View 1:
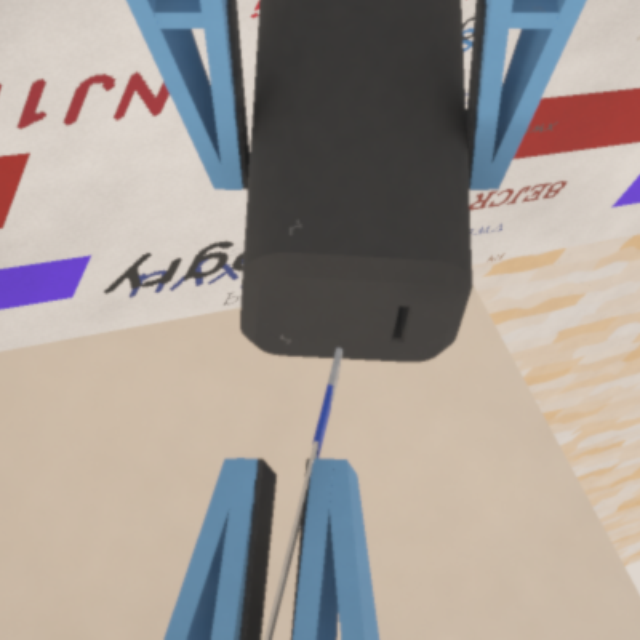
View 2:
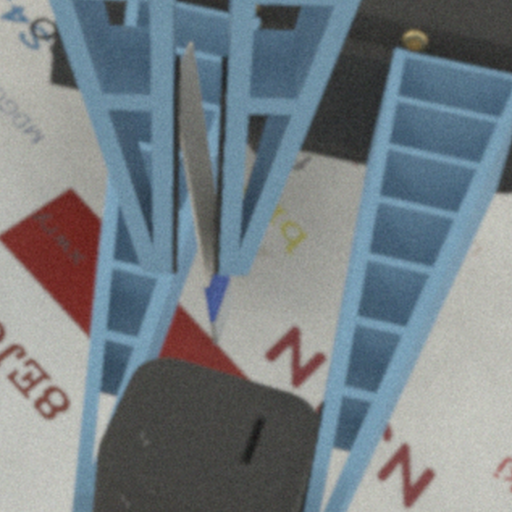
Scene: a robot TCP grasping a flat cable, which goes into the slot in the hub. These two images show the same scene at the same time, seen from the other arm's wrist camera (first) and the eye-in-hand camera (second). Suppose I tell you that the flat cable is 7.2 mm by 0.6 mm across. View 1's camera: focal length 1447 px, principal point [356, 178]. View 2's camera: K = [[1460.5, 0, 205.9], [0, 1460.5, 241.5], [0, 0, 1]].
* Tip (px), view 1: [338, 361]
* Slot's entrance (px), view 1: [400, 324]
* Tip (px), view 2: [223, 322]
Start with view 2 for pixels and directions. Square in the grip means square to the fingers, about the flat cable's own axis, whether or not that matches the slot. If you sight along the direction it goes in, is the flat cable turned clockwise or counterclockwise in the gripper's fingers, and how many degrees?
Clockwise, 14.8 degrees
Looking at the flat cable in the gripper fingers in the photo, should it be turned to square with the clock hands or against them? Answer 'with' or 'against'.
against
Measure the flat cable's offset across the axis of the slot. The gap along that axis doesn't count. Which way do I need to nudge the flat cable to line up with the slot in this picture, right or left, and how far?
Right, 6 mm
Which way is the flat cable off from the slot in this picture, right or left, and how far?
Left, 6 mm
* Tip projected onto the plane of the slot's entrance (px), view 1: [339, 282]
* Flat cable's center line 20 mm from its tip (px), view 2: [204, 204]
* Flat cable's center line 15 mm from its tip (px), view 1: [302, 501]
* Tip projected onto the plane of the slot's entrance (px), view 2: [215, 373]
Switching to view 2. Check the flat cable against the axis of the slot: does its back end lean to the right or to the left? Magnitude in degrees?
12.4° left
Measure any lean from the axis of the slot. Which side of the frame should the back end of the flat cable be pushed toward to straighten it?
Right
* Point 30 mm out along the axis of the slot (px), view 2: [288, 263]
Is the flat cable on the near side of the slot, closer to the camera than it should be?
No
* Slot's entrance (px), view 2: [253, 439]
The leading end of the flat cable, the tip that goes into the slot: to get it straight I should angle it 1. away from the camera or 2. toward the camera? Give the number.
2
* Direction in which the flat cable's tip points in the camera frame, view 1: [0.22, -0.84, 0.49]
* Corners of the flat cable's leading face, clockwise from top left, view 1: [336, 347], [342, 348], [339, 375], [333, 374]
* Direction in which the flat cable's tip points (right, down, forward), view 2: [0.12, 0.72, 0.69]
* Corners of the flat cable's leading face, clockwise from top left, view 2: [228, 301], [233, 302], [218, 344], [213, 344]
